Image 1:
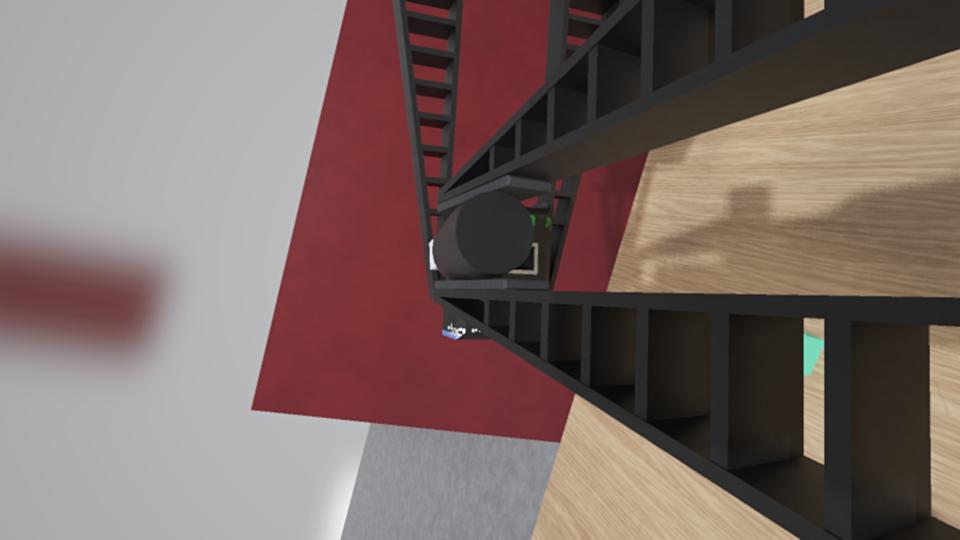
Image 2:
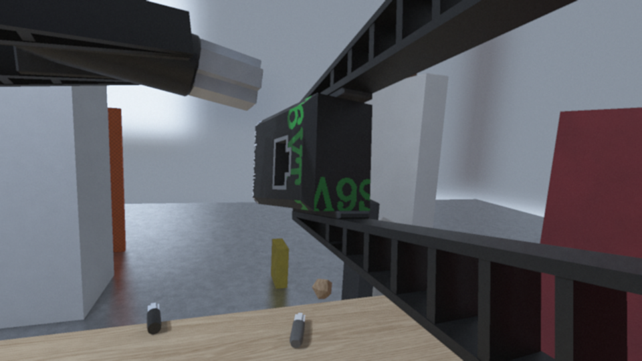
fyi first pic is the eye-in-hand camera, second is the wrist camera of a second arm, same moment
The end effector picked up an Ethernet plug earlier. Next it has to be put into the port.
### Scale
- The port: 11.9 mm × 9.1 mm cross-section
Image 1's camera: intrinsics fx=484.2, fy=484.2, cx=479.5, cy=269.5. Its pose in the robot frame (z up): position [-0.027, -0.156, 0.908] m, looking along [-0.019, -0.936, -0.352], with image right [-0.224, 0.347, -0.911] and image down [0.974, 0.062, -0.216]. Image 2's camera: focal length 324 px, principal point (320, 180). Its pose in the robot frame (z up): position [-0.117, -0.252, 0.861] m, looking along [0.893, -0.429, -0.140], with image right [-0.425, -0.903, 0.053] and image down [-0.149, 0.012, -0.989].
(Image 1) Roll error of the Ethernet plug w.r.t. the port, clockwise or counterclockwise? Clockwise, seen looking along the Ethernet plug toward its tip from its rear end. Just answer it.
Counterclockwise

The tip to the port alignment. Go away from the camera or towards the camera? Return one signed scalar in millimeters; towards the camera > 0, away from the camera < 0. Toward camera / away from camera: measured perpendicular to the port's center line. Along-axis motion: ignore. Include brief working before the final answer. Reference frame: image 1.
Image 1: tip at (453, 255), port at (514, 257)
Image 2: tip at (254, 86), port at (280, 163)
Let g be the gap along the axis, d the offset away from image 1's camera, and s the offset downward in image 1
s ≈ -3.9 mm
In image 1 it looks -15.1 mm out along the axis: 0.37 g + 0.93 d + 0.04 s = -15.1
In image 2 it looks 8.0 mm out along the axis: 0.92 g - 0.14 d + 0.38 s = 8.0
Solving: g = 7.4 mm, d = -19.0 mm
=> -19.0

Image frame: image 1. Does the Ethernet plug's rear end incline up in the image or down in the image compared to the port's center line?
Up

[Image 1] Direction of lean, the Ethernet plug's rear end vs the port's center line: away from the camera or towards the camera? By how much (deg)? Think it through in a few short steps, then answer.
If it were straight, the Ethernet plug would be seen about 15° from end-on
It's seen about 10° from end-on
Its rear end leans 15 - 10 = 5° towards the camera, so its tip points away from the camera
=> Towards, 5°
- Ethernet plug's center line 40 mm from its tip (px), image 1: (487, 236)
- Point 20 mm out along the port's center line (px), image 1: (545, 251)
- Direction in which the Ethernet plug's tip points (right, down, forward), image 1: [-0.20, 0.05, 0.98]
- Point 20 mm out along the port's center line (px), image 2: (200, 156)
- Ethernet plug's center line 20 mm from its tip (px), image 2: (170, 60)
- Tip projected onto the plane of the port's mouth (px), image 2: (280, 91)
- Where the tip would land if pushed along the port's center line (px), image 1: (446, 257)

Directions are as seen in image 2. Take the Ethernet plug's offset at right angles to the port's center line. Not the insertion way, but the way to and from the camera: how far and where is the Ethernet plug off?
5.3 mm too far from the camera

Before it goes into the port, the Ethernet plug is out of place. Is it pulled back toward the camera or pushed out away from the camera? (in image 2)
Pushed out
